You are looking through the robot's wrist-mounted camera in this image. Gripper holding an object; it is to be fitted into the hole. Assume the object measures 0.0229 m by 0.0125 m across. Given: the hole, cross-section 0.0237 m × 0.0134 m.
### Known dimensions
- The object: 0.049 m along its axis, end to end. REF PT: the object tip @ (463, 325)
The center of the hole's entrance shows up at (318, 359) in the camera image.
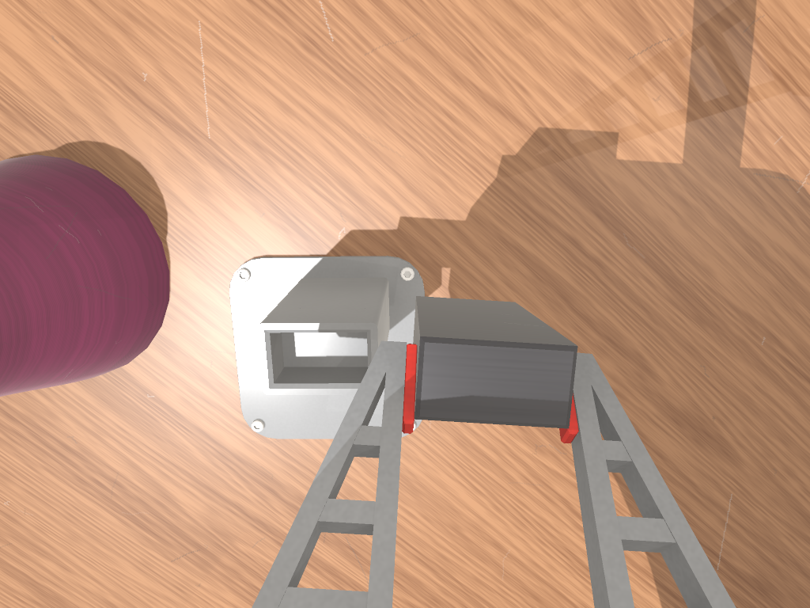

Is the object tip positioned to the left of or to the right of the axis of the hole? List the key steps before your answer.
Tip at (463, 325), hole at (318, 359)
Gap along the axis ≈ 2.9 mm
Pushed straight in, it lands at (462, 321)
Its miss has a component of 135.7 px to the right
Scale that way ≈ 4.14 px/mm
Offset = 135.7 / 4.14 = 32.8 mm
Answer: Right
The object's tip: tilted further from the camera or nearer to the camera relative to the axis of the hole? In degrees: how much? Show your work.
Tip at (463, 325)
30 mm back along its center line: (479, 354)
If it were straight, that would be at (475, 375)
The difference has a component of 20.8 px nearer to the camera
At about 5.22 px/mm, that's 20.8 / 5.22 = 4.0 mm
Its back end leans asin(4.0 / 30) = 8° that way, so its tip points further from the camera
Answer: Further, 8°
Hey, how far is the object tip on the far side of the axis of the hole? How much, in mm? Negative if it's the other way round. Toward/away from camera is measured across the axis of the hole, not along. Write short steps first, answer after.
Tip at (463, 325), hole at (318, 359)
Gap along the axis ≈ 2.9 mm
Pushed straight in, it lands at (462, 321)
Its miss has a component of 59.9 px nearer to the camera
Scale that way ≈ 3.92 px/mm
Offset = 59.9 / 3.92 = 15.3 mm
Answer: -15.3
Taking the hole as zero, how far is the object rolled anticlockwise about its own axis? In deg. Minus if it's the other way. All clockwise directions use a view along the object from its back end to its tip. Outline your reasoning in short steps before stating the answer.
Across its tip, its midline runs from (417, 322) to (509, 328)
Matched to the hole, that would run from (417, 325) to (509, 324)
So it's rolled about 4° clockwise
Answer: -4
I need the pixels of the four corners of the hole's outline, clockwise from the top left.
(268, 334), (366, 333), (368, 384), (272, 385)
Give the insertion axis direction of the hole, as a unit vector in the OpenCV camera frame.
[0.02, -0.27, 0.96]
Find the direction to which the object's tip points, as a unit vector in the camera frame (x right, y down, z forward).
[0.01, -0.14, 0.99]
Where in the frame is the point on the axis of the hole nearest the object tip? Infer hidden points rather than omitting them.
(316, 364)
